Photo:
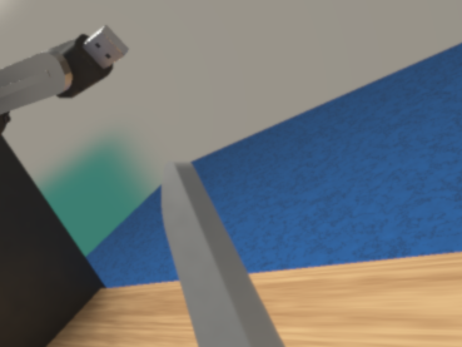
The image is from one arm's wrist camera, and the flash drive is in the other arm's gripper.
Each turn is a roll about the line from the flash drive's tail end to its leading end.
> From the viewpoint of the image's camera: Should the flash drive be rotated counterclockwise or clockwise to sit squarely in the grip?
Clockwise
